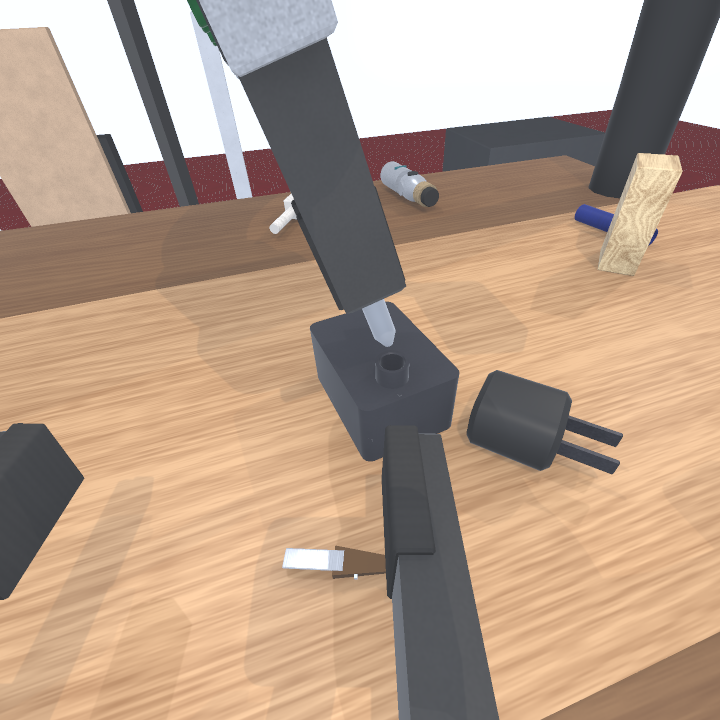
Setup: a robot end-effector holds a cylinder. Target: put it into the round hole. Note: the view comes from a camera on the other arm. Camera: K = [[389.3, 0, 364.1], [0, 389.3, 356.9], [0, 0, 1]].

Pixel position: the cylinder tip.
(388, 343)

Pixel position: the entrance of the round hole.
(392, 361)

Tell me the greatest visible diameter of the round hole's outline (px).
25 px

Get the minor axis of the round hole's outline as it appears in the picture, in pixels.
16 px

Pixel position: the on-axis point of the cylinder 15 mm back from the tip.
(375, 310)

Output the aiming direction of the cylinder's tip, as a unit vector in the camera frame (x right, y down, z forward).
[0.33, 0.73, 0.60]

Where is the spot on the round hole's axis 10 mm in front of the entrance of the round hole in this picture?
(392, 339)

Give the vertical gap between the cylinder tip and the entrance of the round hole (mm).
3.5 mm

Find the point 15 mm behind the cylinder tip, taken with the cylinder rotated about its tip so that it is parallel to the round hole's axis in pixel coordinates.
(388, 309)

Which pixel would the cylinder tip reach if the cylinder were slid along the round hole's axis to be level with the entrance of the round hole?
(388, 351)

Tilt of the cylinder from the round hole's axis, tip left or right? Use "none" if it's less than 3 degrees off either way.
Right

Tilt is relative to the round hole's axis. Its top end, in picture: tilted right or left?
left

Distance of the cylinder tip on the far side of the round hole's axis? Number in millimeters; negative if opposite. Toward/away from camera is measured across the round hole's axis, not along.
5.5

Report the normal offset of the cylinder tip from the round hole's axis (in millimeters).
5.7 mm
